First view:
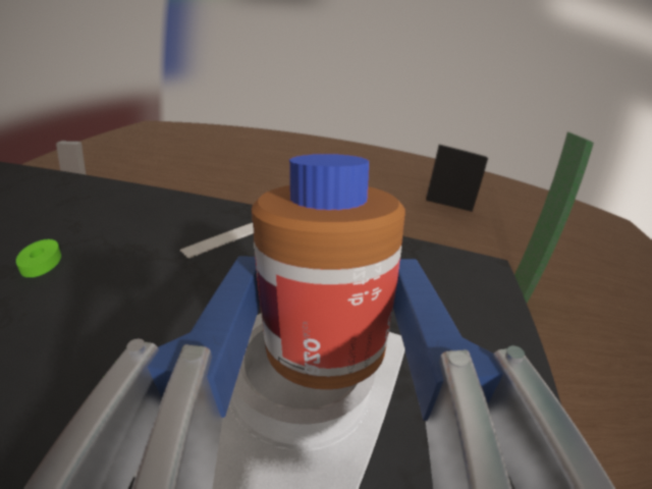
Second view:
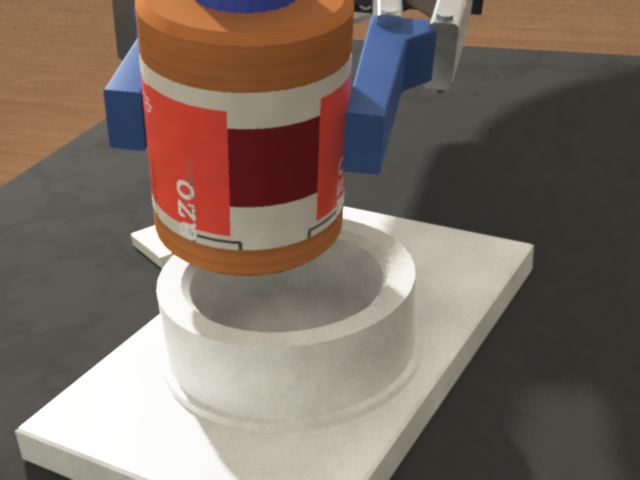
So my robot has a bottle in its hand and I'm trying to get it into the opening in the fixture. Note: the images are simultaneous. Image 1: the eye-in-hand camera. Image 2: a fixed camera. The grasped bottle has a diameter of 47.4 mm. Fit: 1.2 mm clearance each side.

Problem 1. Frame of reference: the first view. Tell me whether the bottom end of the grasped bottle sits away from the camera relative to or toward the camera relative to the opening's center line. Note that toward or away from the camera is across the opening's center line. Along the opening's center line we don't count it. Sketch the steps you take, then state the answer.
The first view: leading end at [325, 347], opening at [301, 357]
The second view: leading end at [249, 223], opening at [285, 272]
Let g be the gap along the axis, d the offset away from the first view's camera, and s the offset to the right in the first view
s ≈ 9.5 mm
In the first view it looks 4.7 mm out along the axis: 0.63 g + 0.78 d - 0.04 s = 4.7
In the second view it looks 13.2 mm out along the axis: 0.86 g - 0.49 d + 0.14 s = 13.2
Solving: g = 12.0 mm, d = -3.2 mm
Final answer: toward

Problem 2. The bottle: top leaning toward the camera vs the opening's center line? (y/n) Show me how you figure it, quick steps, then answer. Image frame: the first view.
If it were straight, the bottle would be seen about 41° from end-on
It's seen about 47° from end-on
Its top leans 47 - 41 = 6° away from the camera, so its leading end points toward the camera
Final answer: no

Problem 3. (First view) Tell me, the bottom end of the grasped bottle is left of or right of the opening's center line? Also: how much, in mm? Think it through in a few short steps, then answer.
Leading end at [325, 347], opening at [301, 357]
Gap along the axis ≈ 12.0 mm
Pushed straight in, it lands at [322, 365]
Its miss has a component of 22.2 px right
Scale that way ≈ 2.34 px/mm
Offset = 22.2 / 2.34 = 9.5 mm
Final answer: right, 9.5 mm

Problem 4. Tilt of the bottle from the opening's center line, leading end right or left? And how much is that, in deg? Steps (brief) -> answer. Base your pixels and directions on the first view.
Leading end at [325, 347]
50 mm back along its center line: [328, 230]
If it were straight, that would be at [344, 239]
The difference has a component of 16.9 px left
At about 3.2 px/mm, that's 16.9 / 3.2 = 5.3 mm
Its top leans asin(5.3 / 50) = 6° that way, so its leading end points right
Final answer: right, 6 deg
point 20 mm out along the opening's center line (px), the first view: [304, 325]
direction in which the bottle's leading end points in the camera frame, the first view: [-0.01, 0.91, 0.41]
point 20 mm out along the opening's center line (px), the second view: [280, 202]
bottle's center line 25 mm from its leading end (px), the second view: [247, 137]
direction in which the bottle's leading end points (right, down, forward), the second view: [-0.03, 0.81, 0.58]
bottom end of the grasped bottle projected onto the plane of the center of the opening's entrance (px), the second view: [253, 264]

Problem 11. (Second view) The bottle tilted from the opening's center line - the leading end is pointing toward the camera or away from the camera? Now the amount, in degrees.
away, 8 deg

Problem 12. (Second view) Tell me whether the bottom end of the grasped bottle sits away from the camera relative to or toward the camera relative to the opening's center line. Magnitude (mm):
away, 5.8 mm

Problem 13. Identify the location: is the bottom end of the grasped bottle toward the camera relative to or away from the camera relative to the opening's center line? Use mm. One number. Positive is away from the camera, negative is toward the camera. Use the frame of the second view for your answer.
5.8
